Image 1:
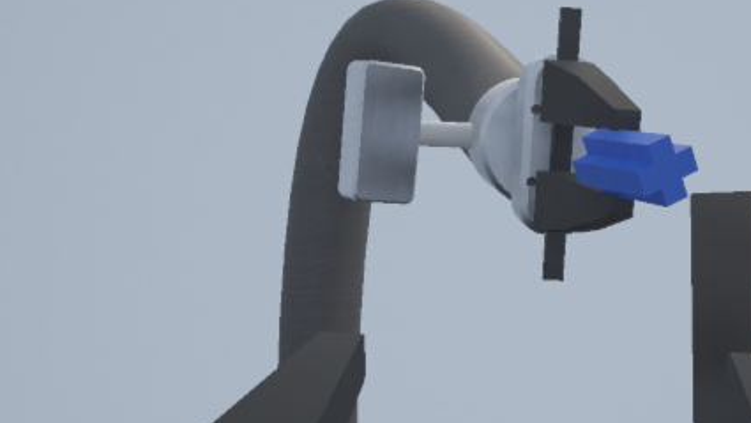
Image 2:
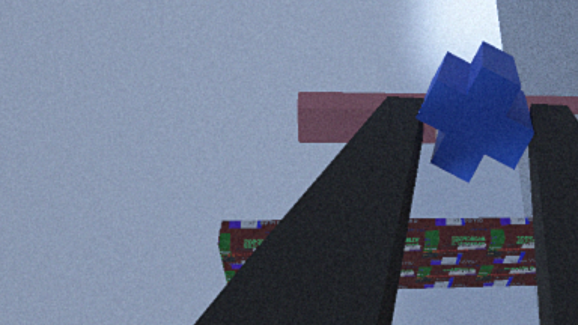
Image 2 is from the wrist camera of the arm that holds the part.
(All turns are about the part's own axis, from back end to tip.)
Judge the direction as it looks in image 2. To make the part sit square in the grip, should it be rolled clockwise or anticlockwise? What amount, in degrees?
anticlockwise, 25°

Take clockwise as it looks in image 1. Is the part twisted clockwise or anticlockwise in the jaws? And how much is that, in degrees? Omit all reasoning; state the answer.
anticlockwise, 25°

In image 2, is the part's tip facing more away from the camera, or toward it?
away
